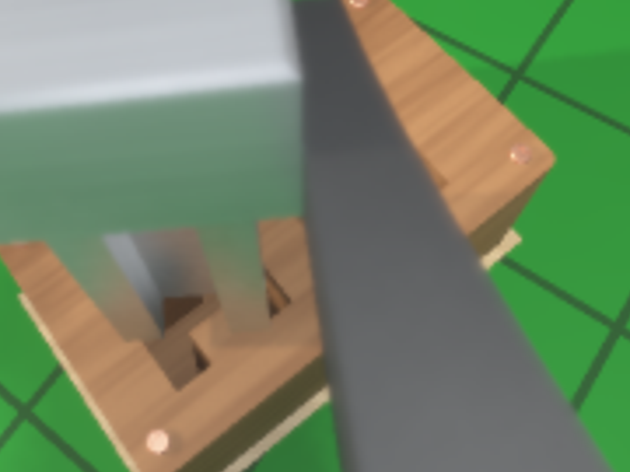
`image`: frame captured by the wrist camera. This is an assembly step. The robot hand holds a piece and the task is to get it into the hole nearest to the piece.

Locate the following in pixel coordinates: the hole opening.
(191, 287)
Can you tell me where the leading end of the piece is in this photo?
(192, 264)
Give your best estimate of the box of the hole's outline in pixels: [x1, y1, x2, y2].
[102, 198, 283, 386]
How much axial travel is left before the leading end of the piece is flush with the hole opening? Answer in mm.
7.5 mm
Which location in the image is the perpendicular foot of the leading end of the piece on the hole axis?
(189, 276)
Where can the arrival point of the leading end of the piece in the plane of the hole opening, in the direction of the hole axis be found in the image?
(194, 275)
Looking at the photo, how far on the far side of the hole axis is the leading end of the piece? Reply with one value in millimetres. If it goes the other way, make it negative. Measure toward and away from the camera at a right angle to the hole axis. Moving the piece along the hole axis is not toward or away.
2.2
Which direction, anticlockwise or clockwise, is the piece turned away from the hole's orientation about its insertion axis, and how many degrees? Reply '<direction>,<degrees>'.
clockwise,33
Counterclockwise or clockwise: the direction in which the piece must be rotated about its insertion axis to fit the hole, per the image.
counterclockwise
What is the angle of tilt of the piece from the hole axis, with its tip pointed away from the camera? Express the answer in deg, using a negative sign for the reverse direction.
1
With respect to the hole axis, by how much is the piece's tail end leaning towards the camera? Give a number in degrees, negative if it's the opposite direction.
1
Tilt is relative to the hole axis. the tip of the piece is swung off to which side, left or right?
right
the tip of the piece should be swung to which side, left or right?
left
